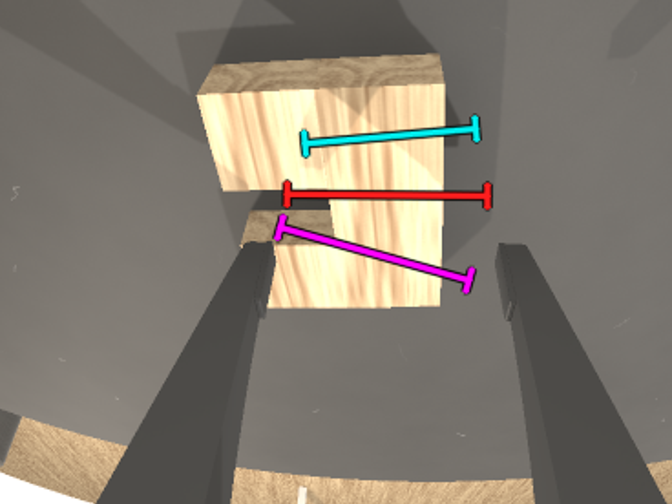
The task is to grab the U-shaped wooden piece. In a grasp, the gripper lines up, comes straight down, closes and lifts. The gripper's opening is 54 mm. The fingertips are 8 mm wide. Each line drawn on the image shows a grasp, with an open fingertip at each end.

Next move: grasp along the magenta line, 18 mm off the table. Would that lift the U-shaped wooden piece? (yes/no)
no
